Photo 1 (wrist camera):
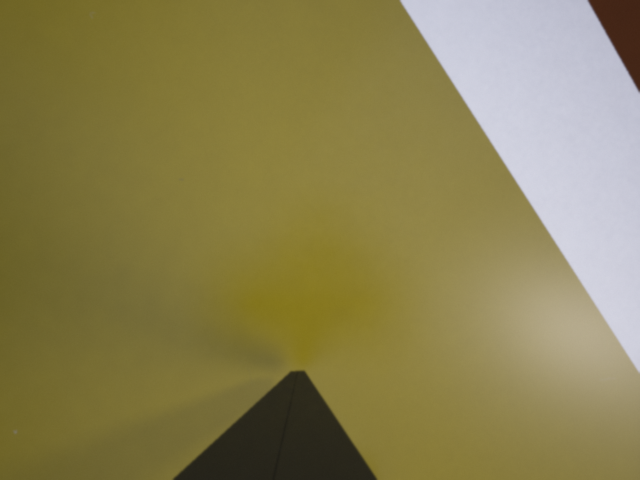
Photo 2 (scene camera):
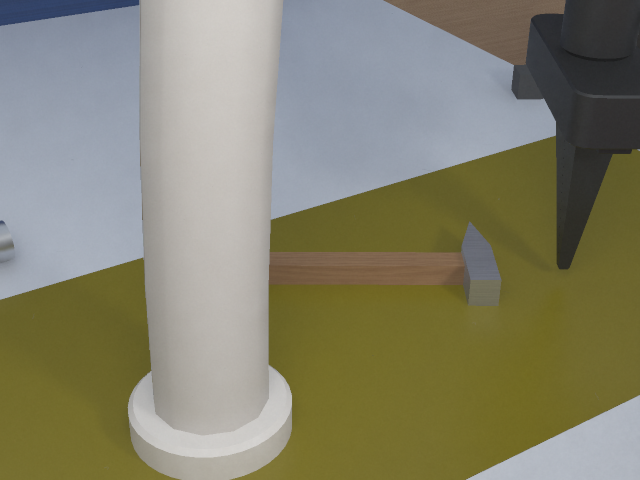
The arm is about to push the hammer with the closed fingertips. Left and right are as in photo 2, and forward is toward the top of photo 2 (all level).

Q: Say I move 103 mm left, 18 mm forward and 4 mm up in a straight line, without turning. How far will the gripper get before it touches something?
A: About 46 mm
